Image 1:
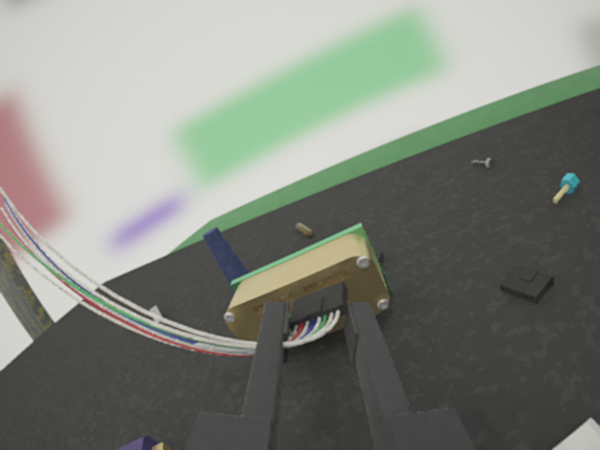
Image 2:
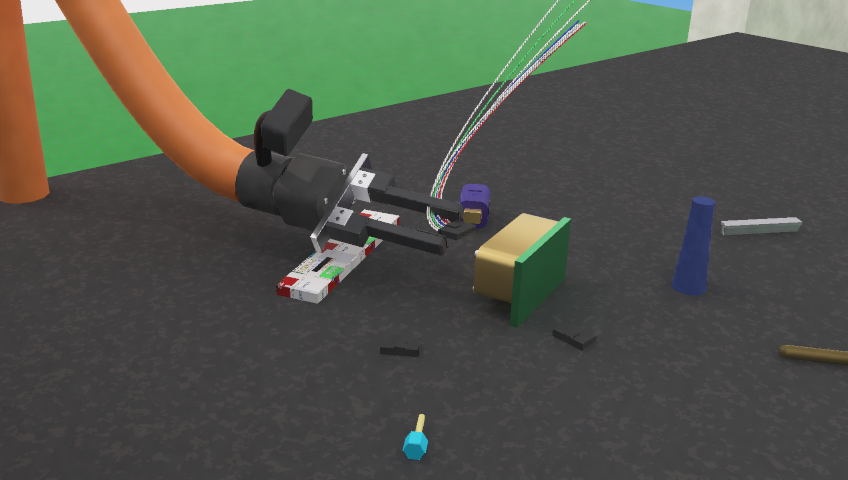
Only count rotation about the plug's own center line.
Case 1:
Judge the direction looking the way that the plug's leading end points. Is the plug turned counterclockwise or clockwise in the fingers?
Counterclockwise
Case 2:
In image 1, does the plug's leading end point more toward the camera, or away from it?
Away
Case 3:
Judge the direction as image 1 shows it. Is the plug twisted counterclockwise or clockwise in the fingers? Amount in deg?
Counterclockwise, 32°
